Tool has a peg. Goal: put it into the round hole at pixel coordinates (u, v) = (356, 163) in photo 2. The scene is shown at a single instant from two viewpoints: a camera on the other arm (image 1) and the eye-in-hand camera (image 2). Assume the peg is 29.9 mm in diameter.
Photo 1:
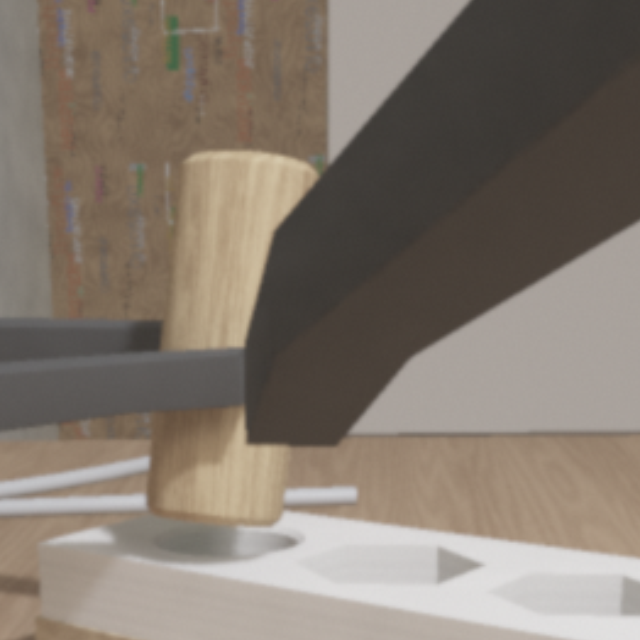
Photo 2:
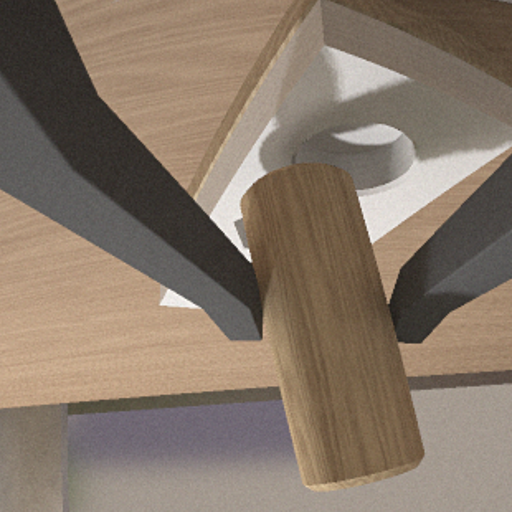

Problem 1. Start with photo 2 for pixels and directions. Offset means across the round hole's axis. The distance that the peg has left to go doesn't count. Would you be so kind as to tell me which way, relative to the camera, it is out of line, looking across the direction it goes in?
Toward the camera

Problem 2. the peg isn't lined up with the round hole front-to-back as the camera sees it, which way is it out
forward, toward the camera

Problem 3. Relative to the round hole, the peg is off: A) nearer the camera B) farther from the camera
A

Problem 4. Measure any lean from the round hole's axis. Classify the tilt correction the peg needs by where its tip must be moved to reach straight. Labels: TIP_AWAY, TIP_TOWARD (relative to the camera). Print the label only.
TIP_AWAY

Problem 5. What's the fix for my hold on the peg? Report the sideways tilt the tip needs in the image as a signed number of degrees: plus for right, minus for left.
10°

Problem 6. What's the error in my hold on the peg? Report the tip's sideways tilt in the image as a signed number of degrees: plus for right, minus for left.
-10°

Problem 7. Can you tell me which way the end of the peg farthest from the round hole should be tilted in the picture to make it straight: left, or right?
Left

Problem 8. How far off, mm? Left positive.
16.6 mm

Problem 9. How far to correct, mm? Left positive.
-16.6 mm

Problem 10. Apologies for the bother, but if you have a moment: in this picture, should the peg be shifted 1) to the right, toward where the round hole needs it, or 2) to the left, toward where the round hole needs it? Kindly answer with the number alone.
1
